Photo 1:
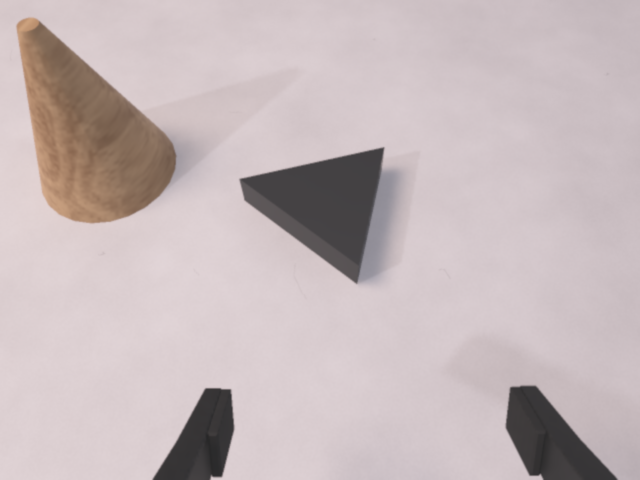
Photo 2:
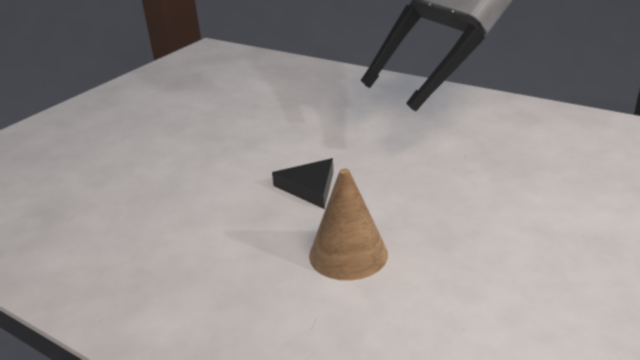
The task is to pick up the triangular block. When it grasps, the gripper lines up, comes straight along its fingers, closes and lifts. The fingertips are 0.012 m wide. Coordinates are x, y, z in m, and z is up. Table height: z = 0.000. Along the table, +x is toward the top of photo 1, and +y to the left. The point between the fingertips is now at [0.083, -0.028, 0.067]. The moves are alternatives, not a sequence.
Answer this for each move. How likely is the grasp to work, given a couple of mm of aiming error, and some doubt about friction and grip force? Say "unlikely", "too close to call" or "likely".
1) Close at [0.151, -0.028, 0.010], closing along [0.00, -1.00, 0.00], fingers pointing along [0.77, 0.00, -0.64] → too close to call
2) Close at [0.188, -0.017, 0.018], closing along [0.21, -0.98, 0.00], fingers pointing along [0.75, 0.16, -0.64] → unlikely
